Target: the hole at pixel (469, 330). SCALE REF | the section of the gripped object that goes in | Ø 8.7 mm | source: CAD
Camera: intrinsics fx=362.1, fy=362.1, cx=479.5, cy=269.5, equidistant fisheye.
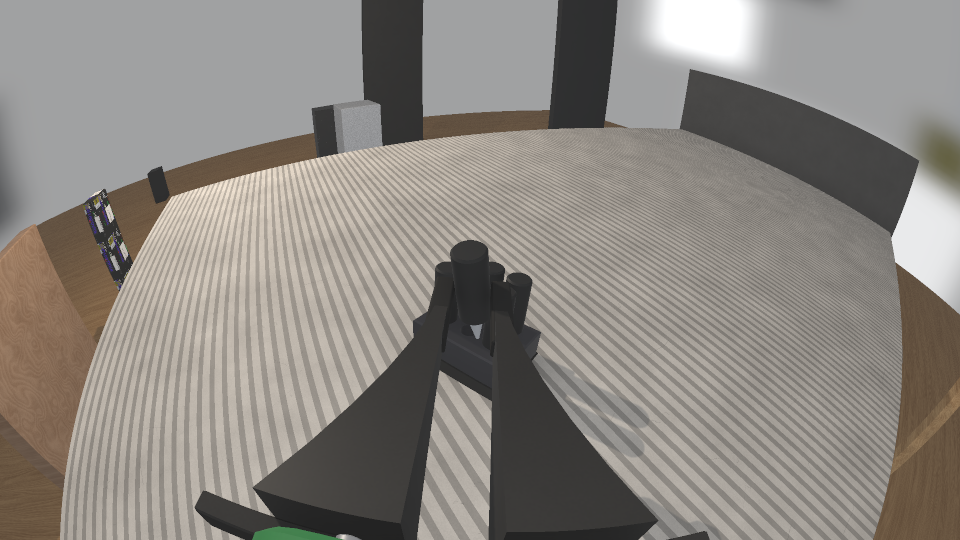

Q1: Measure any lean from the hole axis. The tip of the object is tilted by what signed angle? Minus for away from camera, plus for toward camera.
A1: -11°

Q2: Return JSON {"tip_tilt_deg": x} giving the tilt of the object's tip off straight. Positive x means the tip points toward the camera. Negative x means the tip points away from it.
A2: {"tip_tilt_deg": -11}

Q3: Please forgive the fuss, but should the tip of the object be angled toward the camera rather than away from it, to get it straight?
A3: Yes

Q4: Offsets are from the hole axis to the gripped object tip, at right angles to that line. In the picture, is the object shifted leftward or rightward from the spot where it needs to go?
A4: It's shifted rightward.

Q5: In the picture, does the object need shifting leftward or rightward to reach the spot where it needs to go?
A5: It needs shifting leftward.

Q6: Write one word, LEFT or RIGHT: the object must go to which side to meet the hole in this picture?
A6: LEFT

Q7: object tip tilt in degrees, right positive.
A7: 8

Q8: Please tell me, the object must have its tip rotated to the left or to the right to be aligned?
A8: To the left.

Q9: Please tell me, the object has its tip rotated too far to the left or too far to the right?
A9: Too far to the right.

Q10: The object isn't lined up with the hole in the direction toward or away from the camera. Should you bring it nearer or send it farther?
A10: Farther
